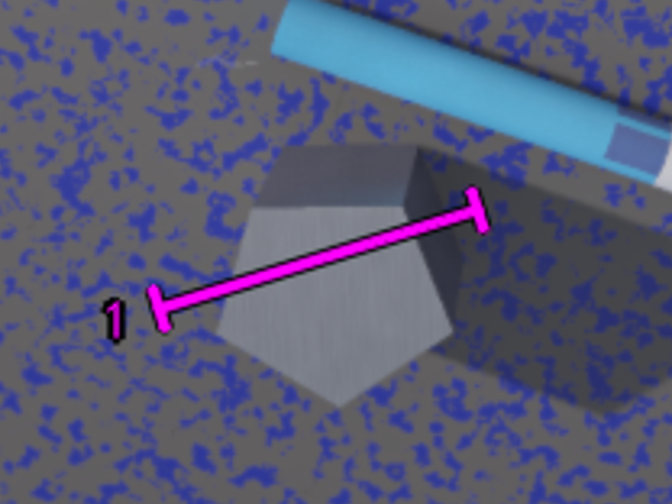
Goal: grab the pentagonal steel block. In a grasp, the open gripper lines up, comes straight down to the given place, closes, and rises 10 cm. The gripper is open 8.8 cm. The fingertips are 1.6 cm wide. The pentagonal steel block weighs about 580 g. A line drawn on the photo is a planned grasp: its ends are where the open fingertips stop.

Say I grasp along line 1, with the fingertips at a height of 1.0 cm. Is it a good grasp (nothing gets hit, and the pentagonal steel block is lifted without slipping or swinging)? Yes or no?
Yes
